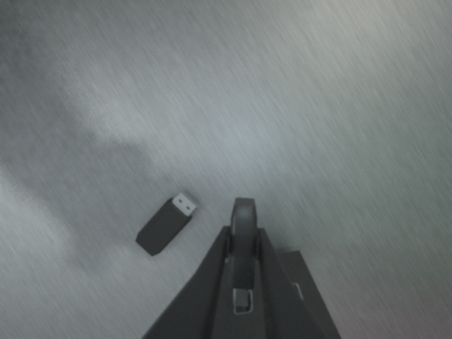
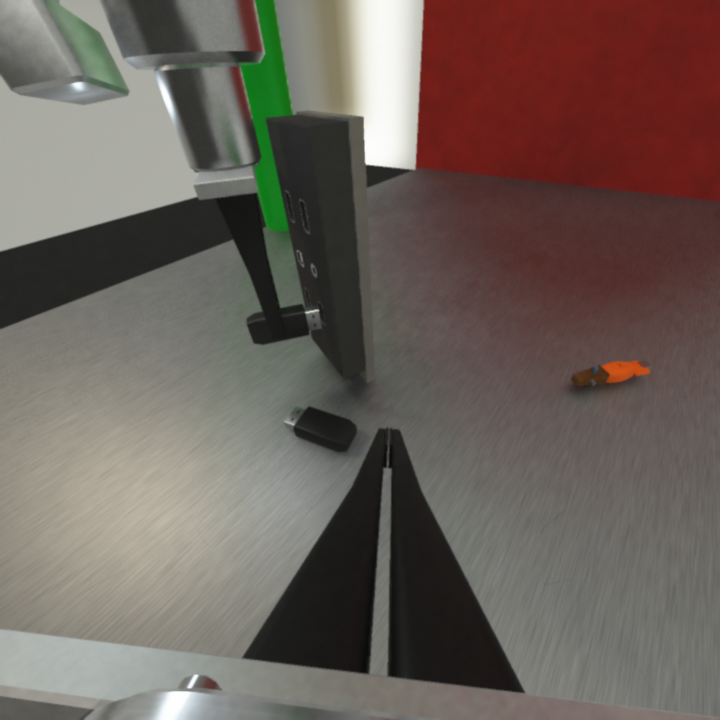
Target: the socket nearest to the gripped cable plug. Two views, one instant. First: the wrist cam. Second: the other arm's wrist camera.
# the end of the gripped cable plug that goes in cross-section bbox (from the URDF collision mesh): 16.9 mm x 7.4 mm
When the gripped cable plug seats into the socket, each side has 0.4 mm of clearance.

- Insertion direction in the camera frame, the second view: [0.86, -0.38, 0.35]
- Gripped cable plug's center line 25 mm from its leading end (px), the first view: x=242, y=250
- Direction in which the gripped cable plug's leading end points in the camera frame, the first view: [-0.03, 0.99, 0.11]
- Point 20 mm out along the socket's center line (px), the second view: x=296, y=322
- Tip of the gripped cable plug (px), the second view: x=319, y=316
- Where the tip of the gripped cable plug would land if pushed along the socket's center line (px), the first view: x=241, y=300
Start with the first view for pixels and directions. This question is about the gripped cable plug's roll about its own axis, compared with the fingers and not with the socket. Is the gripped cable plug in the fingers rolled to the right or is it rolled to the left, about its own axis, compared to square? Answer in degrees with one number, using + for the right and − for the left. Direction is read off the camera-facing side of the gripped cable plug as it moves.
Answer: 0.0
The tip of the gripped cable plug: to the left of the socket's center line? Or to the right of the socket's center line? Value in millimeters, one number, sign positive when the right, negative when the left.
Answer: -1
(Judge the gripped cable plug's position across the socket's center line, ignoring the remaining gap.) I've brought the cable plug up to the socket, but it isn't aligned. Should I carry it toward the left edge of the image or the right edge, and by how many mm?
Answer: The right edge, 1 mm
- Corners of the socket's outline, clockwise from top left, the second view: x=317, y=300, x=322, y=305, x=325, y=326, x=320, y=320
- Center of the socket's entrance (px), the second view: x=321, y=313
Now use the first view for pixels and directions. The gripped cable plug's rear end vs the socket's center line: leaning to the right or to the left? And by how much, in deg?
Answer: 14.4 degrees right
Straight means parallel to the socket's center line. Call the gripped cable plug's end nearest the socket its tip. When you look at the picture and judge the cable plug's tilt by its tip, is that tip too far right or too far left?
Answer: The tip is too far left.
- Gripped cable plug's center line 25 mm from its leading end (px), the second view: x=285, y=323
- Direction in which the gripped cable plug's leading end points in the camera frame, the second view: [0.96, -0.23, 0.18]
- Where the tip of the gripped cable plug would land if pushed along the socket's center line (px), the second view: x=322, y=315
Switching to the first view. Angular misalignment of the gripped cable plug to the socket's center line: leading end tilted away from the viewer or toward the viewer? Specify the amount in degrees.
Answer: 2.3 degrees away
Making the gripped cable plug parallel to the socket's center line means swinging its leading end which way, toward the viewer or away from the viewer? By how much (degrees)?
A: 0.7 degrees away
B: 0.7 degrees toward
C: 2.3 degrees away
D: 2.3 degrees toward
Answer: D
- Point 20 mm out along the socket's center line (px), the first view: x=235, y=264
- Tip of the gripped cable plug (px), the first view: x=240, y=296
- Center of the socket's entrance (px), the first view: x=243, y=301
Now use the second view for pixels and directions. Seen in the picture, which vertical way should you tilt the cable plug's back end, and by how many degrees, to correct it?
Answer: Down, 8.2°
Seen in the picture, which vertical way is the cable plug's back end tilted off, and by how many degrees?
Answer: Up, 8.2°
